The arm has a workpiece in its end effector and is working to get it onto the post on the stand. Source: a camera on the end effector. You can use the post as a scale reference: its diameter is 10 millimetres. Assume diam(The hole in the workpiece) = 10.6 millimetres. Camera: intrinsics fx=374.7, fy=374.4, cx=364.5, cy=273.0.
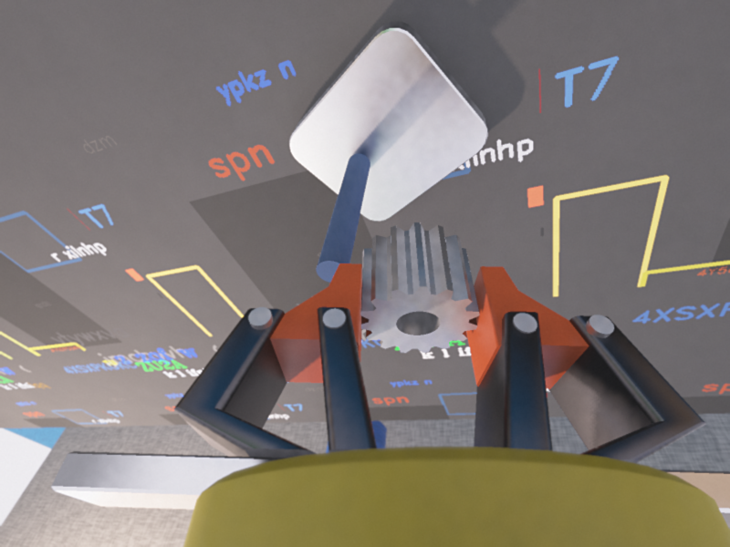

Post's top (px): (331, 272)
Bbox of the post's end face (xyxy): [316, 260, 347, 282]
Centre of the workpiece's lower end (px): (413, 261)
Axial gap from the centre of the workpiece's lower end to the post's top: 5 mm
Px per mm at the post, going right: 3.2
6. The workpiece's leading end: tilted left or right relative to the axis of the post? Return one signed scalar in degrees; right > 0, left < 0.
-6
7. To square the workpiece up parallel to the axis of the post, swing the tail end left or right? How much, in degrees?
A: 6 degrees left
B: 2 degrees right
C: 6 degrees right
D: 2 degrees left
A
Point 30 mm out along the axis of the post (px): (311, 354)
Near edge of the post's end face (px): (332, 261)
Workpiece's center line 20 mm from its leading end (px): (418, 322)
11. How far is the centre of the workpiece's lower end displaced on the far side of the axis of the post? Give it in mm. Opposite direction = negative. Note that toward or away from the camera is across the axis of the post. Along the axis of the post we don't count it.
-15
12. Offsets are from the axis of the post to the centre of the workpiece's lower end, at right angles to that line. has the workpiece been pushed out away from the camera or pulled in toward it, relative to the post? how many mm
pulled in toward the camera, 15 mm
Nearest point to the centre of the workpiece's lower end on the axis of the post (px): (328, 284)
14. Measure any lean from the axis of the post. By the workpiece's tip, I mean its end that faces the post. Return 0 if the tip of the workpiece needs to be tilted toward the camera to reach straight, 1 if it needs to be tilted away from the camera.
1
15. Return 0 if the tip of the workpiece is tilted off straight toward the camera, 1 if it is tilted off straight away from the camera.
0
